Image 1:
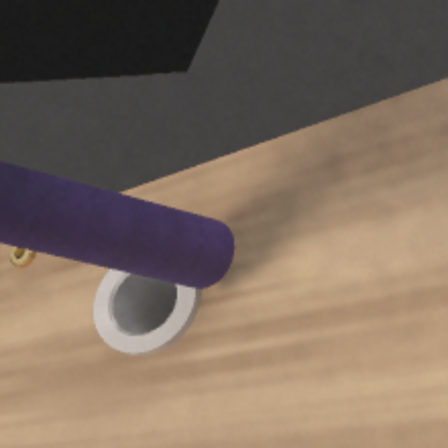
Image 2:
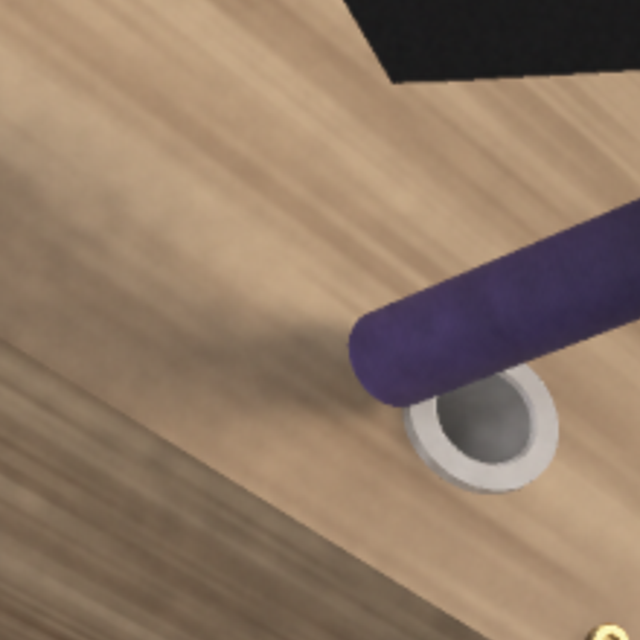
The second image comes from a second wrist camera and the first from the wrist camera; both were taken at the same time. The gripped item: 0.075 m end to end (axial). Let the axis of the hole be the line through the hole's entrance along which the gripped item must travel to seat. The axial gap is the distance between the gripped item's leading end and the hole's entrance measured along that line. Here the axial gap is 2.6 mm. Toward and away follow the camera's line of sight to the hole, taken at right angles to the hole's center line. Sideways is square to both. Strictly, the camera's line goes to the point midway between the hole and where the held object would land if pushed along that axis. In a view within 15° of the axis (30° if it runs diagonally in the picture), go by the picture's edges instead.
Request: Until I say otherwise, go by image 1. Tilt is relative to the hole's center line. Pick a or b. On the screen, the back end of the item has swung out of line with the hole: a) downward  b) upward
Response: a

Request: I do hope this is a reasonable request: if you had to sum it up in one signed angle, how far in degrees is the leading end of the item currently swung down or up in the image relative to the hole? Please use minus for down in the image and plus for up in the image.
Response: +13°

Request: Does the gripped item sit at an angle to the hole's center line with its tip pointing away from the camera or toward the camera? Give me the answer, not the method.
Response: Toward

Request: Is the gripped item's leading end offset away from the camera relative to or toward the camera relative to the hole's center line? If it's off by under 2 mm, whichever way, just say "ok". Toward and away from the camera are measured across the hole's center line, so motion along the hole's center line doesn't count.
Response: Toward

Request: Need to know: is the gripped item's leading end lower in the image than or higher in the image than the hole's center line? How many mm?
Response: Higher, 9.3 mm

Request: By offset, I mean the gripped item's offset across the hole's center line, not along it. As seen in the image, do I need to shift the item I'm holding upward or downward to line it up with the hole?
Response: downward
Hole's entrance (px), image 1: [142, 299]
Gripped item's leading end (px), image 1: [204, 254]
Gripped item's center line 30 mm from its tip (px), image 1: [15, 206]
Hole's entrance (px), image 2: [487, 414]
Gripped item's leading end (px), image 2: [392, 358]
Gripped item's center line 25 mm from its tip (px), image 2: [606, 272]
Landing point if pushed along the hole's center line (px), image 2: [378, 369]
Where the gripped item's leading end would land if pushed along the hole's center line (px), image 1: [215, 260]
